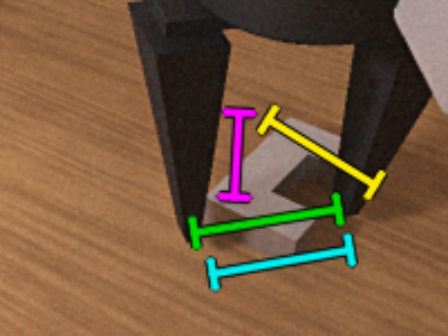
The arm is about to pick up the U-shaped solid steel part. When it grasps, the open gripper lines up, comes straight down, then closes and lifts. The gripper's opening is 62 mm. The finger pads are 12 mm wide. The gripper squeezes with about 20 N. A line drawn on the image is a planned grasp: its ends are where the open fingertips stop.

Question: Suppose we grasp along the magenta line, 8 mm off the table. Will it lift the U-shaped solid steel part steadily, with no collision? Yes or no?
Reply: No
